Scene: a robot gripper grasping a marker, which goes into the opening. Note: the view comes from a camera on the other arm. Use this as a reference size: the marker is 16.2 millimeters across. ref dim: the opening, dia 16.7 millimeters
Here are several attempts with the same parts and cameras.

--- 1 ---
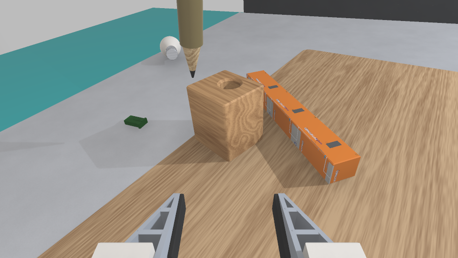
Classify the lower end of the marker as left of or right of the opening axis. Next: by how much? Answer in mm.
Left, 28.2 mm

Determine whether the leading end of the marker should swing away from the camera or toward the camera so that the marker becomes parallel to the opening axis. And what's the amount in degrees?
Toward, 8.3°

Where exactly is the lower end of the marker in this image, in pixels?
[192, 77]

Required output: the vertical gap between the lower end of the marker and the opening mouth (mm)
8.2 mm

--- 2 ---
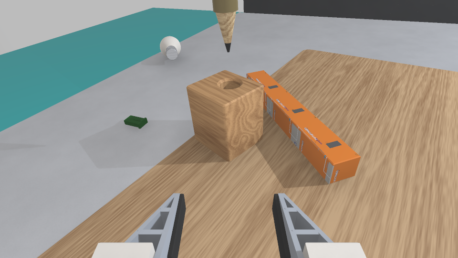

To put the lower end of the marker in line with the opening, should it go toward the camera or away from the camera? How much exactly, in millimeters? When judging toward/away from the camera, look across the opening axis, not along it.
Away, 6.7 mm

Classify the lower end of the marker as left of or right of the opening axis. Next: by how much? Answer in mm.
Right, 0.5 mm

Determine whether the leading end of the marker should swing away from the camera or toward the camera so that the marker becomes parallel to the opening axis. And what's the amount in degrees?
0.0°

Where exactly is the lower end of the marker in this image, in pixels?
[228, 52]

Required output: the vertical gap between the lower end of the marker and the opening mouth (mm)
27.5 mm

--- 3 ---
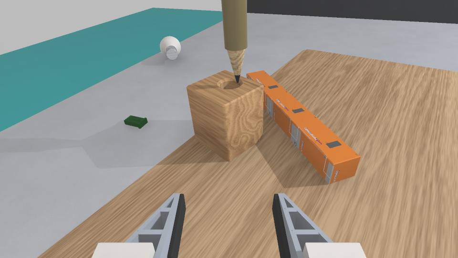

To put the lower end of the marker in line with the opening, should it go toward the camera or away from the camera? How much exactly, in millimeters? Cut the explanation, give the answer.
Away, 5.2 mm

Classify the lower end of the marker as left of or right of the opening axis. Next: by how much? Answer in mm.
Right, 6.2 mm

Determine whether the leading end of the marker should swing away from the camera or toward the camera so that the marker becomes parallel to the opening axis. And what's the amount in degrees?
Toward, 0.4°

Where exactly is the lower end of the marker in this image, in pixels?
[237, 82]

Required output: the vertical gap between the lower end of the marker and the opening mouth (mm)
3.0 mm

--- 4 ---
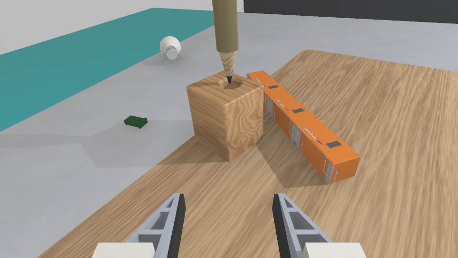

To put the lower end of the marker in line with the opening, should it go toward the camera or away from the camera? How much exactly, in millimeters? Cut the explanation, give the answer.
0.0 mm

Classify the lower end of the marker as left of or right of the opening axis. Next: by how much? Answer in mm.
0.0 mm

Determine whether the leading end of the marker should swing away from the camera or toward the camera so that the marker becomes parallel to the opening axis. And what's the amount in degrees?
0.0°

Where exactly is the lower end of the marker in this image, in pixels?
[229, 83]

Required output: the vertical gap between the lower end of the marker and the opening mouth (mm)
0.1 mm
